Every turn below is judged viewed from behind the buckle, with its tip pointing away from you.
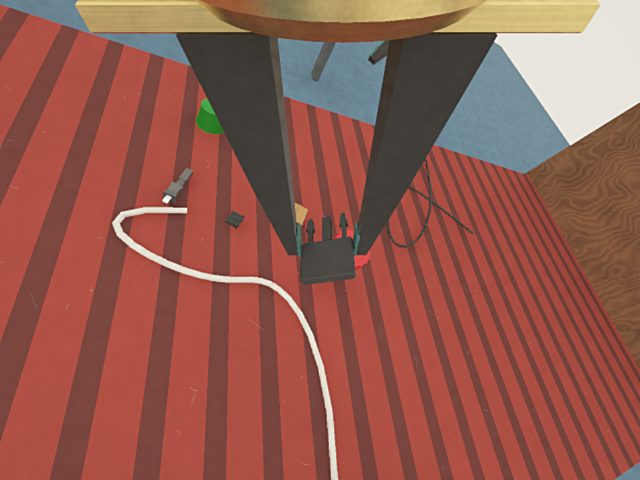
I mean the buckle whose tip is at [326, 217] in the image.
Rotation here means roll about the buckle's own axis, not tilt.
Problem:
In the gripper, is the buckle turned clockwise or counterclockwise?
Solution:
Counterclockwise
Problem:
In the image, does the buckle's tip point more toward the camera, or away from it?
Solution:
Away
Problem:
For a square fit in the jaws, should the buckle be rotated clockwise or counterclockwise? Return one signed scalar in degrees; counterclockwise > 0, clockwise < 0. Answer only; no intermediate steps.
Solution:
-17
